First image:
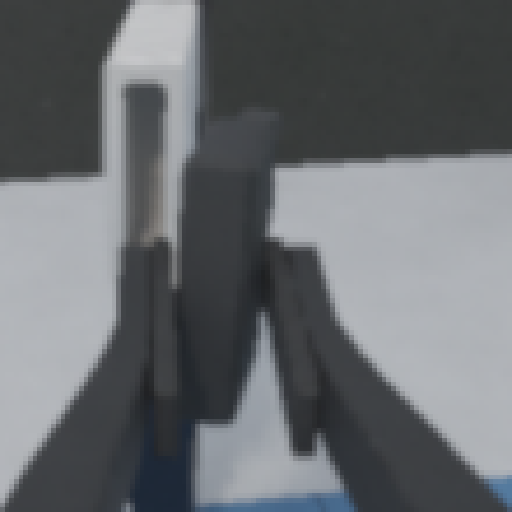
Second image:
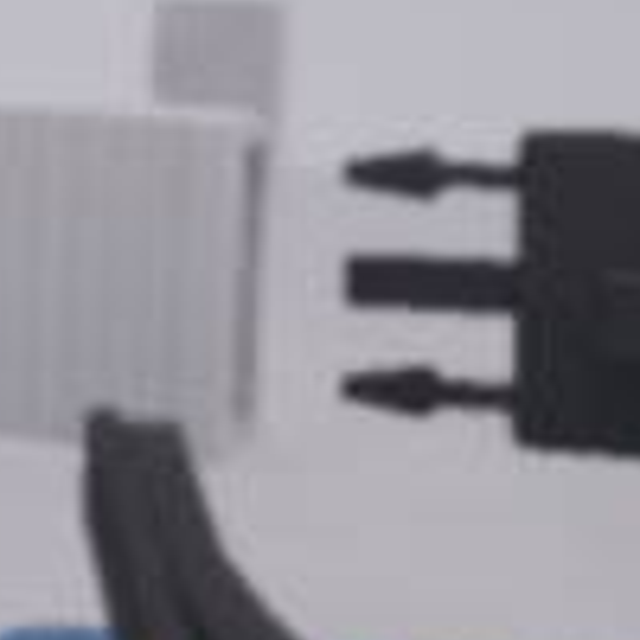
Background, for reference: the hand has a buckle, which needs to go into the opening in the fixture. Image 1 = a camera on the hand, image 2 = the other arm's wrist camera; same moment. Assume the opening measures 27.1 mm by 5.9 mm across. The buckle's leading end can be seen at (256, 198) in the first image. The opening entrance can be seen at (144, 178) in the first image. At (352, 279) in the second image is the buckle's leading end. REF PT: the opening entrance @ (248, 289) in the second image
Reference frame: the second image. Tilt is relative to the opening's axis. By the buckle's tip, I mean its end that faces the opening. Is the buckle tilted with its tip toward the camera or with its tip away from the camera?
It's tilted 8° with its tip away from the camera.
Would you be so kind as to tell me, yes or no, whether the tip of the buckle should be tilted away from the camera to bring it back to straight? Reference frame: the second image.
No
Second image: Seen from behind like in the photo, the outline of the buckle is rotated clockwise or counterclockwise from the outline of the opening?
clockwise
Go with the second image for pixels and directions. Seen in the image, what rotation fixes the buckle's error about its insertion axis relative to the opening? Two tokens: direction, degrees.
anticlockwise 2
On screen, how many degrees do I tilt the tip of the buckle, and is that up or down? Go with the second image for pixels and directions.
3°, up
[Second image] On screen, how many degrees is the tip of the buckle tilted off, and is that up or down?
3°, down
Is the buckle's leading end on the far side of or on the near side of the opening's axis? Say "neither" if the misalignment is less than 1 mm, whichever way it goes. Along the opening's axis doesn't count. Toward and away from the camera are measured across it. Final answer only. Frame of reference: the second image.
Far side
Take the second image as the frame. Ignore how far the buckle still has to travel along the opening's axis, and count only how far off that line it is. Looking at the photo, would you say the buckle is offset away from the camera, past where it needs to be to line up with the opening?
Yes
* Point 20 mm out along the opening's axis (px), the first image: (129, 235)
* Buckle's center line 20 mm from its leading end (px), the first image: (232, 247)
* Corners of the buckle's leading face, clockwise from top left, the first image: (244, 108), (282, 112), (267, 283), (231, 278)
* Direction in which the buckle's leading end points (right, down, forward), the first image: [0.22, -0.31, 0.92]
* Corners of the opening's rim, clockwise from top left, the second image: (244, 144), (266, 140), (251, 427), (229, 438)
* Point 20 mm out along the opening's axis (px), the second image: (456, 312)
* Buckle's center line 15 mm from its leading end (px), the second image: (493, 286)
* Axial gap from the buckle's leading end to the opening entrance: 5 mm
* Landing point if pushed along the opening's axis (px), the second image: (302, 274)
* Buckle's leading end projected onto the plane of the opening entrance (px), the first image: (256, 184)
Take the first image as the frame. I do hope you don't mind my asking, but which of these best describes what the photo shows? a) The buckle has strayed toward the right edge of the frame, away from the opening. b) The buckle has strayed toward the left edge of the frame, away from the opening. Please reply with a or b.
a
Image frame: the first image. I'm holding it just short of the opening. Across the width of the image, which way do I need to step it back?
To the left.
